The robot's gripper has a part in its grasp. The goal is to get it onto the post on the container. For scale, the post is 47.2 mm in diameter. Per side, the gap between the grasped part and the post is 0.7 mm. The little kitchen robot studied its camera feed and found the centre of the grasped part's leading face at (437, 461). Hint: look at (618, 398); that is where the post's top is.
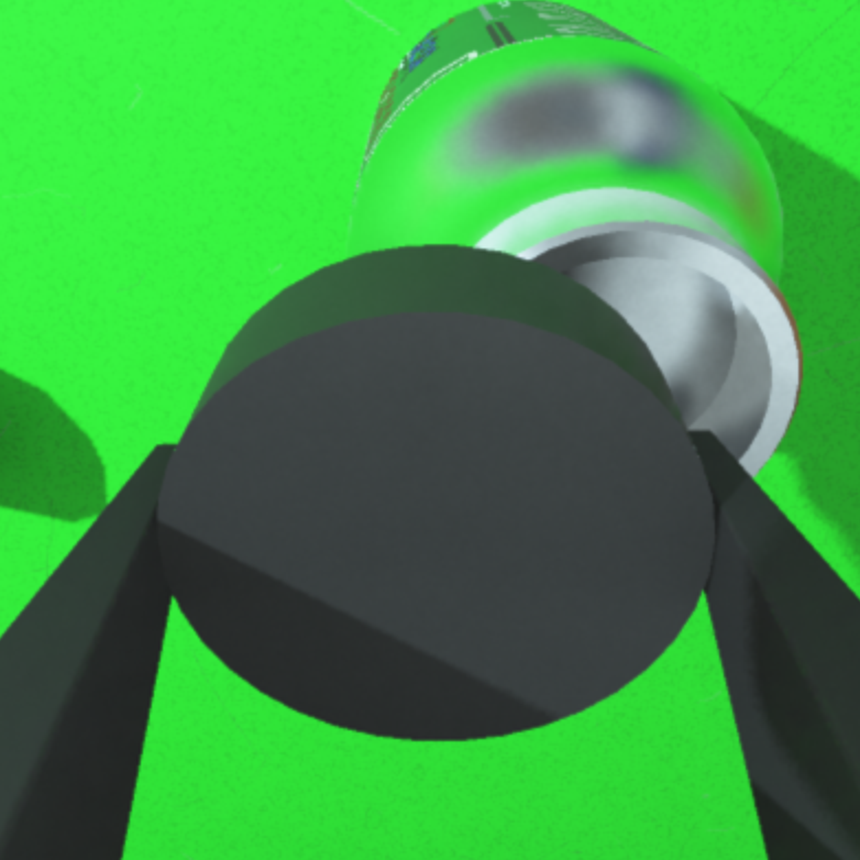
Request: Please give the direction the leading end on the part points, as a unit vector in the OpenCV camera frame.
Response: [0.01, -0.42, 0.91]
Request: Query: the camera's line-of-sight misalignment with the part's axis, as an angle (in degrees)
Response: 38°
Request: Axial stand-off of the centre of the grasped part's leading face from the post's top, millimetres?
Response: 12.5 mm
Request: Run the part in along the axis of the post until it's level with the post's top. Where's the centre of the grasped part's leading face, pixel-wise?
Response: (436, 400)
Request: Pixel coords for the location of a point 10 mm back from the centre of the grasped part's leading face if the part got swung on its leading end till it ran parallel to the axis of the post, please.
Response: (439, 521)
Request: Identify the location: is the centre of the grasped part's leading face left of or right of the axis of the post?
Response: Left
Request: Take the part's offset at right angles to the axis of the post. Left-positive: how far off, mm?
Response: 22.5 mm
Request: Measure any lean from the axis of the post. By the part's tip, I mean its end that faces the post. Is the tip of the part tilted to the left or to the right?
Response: The tip is tilted to the right.
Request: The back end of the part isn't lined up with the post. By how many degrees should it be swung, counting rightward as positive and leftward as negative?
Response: +2°
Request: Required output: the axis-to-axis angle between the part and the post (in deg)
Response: 3°
